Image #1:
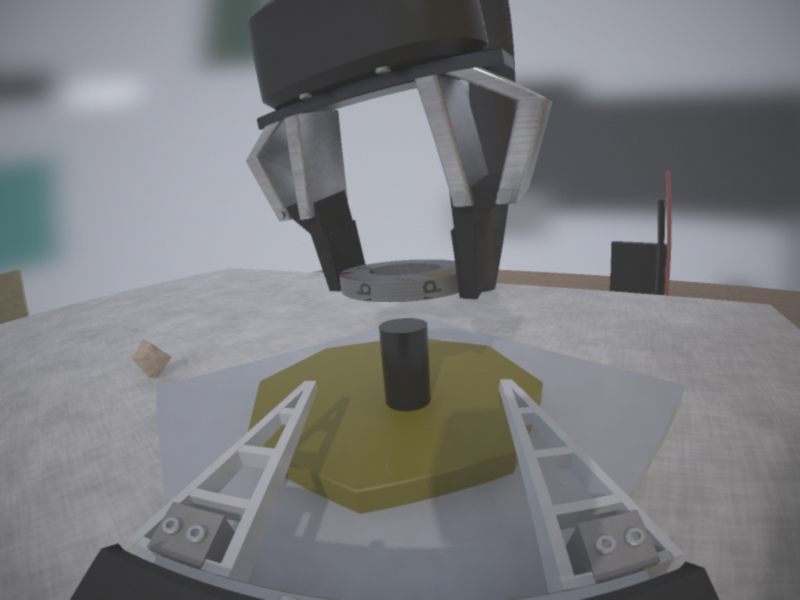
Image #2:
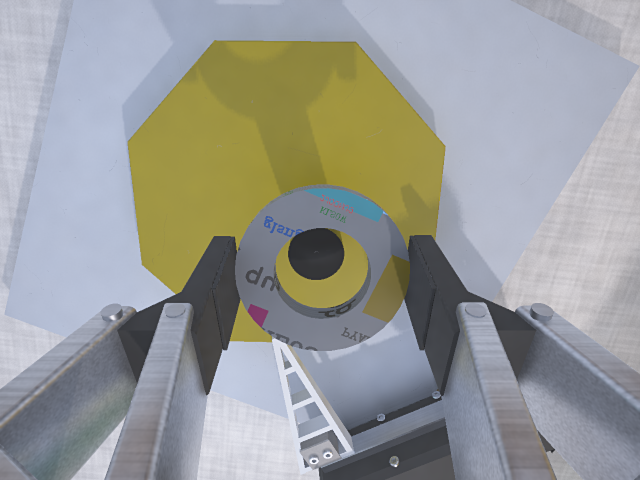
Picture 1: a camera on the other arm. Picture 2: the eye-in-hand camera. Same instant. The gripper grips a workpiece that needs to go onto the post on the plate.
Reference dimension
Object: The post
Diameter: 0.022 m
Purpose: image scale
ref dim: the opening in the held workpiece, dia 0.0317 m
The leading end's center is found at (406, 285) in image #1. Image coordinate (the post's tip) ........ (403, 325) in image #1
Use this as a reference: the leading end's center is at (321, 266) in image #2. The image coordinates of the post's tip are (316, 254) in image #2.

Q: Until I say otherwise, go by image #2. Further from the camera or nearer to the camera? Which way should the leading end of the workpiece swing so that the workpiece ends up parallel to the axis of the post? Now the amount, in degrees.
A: further, 0.3°
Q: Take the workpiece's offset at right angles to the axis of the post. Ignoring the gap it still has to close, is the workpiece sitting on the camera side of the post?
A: Yes
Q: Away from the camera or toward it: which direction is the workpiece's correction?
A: Away from the camera.
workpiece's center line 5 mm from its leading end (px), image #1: (405, 274)
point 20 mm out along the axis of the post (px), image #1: (400, 281)
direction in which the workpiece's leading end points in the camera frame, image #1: [0.07, 0.97, 0.22]
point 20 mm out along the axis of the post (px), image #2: (316, 273)
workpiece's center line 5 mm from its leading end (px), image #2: (322, 271)
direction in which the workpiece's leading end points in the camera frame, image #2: [0.01, -0.28, 0.96]
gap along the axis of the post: 17.6 mm
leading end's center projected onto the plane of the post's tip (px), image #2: (321, 250)
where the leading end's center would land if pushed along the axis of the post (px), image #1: (408, 324)
